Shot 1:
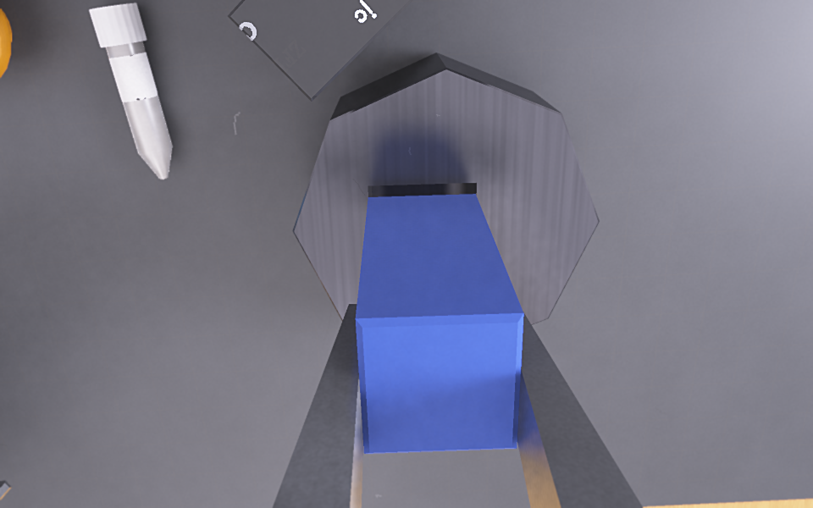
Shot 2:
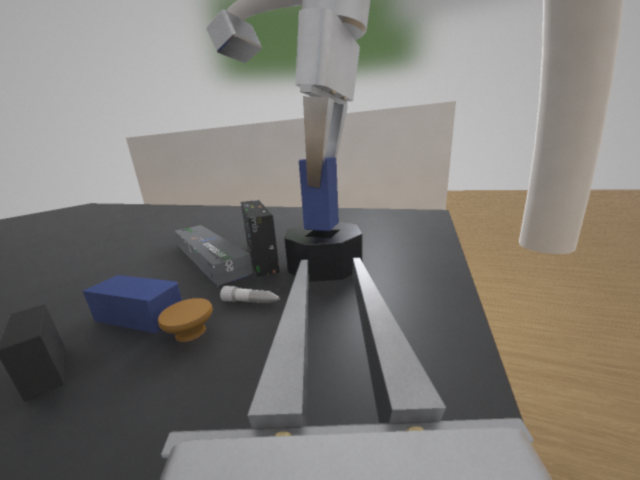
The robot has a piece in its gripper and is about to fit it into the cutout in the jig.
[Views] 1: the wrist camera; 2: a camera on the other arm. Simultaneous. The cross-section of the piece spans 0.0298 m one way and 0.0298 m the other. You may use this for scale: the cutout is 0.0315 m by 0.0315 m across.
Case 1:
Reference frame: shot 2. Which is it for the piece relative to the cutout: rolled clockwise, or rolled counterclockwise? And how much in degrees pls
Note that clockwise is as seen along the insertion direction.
0 degrees
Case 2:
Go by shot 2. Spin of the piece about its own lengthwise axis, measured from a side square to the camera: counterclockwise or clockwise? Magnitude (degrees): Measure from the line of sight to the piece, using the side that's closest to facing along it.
22 degrees clockwise
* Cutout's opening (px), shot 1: (423, 235)
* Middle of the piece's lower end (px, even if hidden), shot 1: (422, 244)
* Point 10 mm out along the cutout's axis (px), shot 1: (424, 247)
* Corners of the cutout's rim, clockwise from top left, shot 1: (367, 185), (476, 182), (475, 281), (372, 284)
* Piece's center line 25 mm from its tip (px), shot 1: (427, 281)
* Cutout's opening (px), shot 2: (322, 233)
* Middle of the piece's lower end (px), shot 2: (321, 226)
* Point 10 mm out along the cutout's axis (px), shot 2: (322, 224)
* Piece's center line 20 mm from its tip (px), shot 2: (320, 208)
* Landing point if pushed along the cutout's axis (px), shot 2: (322, 233)
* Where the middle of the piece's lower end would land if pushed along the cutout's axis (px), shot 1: (421, 234)
